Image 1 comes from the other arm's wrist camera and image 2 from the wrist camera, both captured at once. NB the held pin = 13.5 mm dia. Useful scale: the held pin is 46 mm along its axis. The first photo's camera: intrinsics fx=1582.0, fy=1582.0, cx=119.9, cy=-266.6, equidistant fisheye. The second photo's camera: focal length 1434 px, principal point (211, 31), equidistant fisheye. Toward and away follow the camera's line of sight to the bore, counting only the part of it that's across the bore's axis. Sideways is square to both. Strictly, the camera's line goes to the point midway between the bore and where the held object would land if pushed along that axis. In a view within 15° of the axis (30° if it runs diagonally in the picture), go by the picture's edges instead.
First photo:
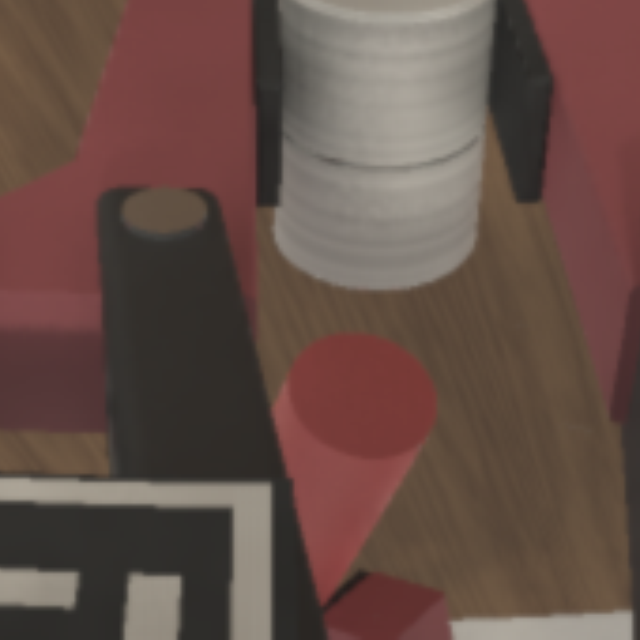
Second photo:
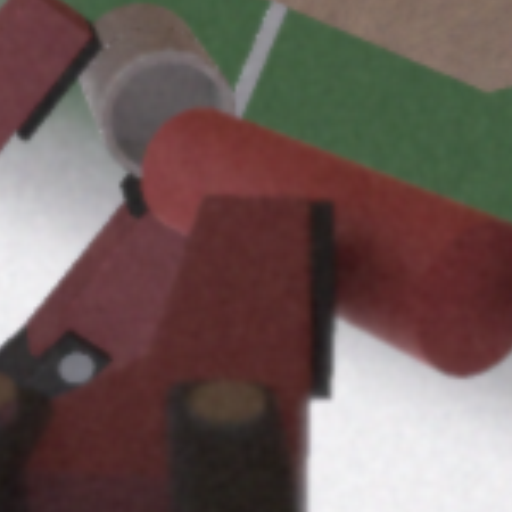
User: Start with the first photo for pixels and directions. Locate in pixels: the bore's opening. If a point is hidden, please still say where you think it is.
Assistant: (374, 233)
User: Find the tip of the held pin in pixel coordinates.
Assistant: (363, 394)
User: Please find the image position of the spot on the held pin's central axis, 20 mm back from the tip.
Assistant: (306, 504)
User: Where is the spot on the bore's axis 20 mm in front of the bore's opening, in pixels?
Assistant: (362, 416)
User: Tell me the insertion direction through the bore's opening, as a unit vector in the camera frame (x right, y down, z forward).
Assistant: [-0.03, -0.96, -0.29]
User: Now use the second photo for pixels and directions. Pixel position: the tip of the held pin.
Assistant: (197, 169)
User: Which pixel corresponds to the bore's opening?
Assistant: (168, 118)
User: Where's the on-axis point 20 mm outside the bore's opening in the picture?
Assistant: (201, 177)
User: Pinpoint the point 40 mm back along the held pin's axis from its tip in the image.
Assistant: (436, 279)
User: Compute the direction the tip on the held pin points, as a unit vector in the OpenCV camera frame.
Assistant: [-0.51, -0.15, 0.85]
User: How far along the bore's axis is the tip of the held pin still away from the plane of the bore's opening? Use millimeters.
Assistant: 17.5 mm
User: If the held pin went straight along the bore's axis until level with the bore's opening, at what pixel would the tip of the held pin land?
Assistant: (169, 117)
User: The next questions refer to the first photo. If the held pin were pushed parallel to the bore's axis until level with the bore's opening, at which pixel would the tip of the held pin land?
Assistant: (374, 232)
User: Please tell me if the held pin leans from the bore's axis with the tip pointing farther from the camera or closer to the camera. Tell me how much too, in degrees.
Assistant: closer, 14 degrees
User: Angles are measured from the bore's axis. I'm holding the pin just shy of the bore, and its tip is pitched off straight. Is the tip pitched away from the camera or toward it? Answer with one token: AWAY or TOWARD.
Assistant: TOWARD
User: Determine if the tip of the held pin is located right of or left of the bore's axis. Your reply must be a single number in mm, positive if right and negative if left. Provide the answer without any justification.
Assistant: 0.0
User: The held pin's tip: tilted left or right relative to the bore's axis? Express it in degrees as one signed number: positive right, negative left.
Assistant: 13
